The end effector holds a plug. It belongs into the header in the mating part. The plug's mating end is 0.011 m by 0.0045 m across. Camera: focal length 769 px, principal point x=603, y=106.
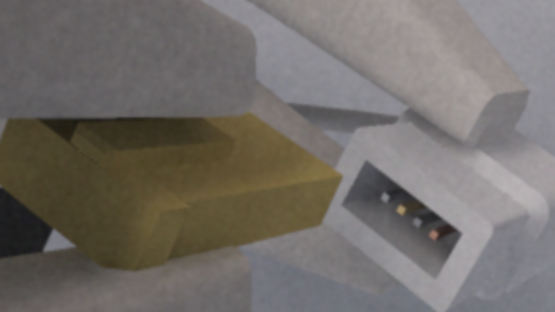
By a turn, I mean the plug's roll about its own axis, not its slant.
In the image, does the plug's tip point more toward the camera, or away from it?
away

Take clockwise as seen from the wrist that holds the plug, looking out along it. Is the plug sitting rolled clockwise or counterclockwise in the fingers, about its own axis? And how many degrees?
clockwise, 28°

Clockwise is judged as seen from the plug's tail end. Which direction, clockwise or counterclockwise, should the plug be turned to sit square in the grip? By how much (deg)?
counterclockwise, 28°
